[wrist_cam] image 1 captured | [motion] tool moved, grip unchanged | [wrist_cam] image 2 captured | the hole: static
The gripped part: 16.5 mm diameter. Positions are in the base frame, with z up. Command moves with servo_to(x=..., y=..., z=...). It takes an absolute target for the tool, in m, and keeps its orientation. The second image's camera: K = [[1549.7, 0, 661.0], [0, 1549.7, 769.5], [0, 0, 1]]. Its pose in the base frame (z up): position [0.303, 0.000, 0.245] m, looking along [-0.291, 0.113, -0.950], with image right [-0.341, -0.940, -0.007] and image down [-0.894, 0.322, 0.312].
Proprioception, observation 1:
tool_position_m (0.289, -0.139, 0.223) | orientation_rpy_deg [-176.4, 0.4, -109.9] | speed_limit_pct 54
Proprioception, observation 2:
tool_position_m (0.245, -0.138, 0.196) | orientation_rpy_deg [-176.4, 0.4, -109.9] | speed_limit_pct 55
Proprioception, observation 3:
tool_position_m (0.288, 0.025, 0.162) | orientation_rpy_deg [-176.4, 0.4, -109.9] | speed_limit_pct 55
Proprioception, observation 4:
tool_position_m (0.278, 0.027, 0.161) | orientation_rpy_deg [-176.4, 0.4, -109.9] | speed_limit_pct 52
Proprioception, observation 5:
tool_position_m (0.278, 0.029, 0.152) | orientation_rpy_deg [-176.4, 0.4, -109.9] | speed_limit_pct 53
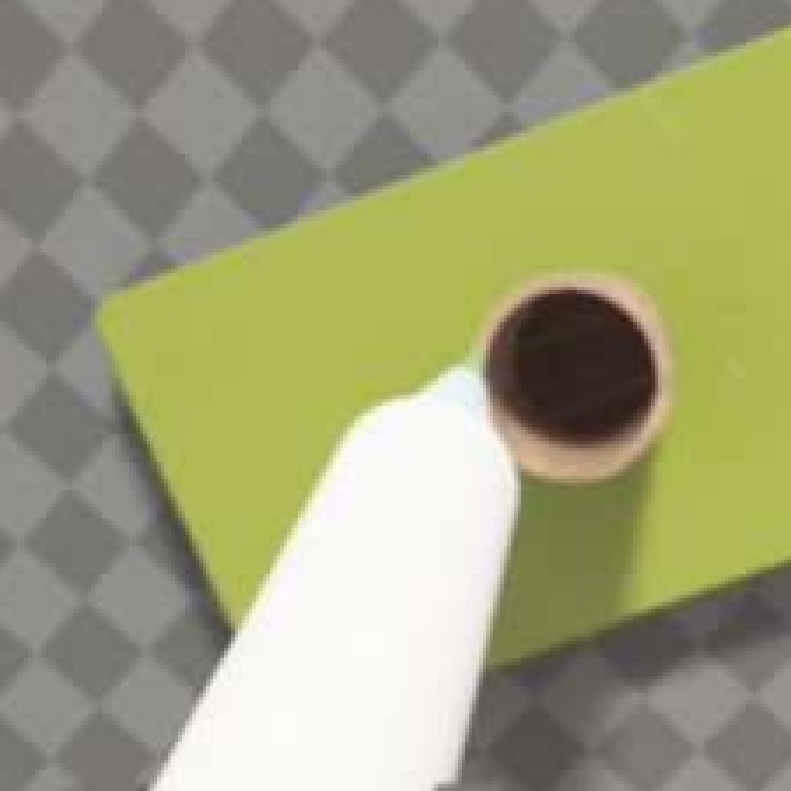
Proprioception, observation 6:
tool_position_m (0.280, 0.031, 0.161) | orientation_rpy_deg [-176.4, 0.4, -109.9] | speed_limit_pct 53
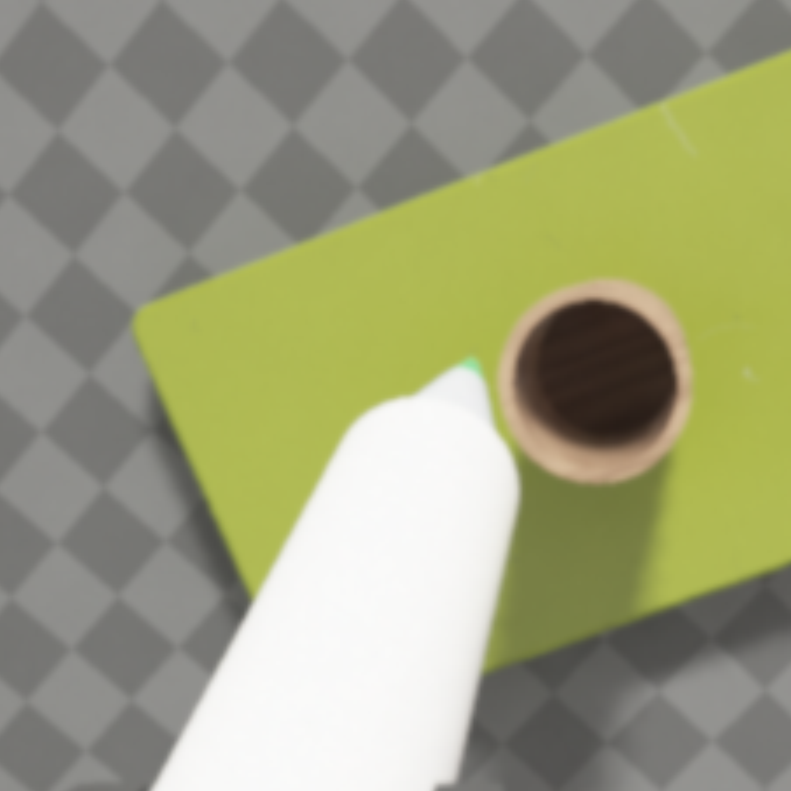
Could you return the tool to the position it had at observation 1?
servo_to(x=0.289, y=-0.139, z=0.223)
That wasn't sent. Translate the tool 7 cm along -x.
servo_to(x=0.210, y=0.031, z=0.161)
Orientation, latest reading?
[-176.4, 0.4, -109.9]
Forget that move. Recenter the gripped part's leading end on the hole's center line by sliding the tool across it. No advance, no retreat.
servo_to(x=0.273, y=0.019, z=0.161)
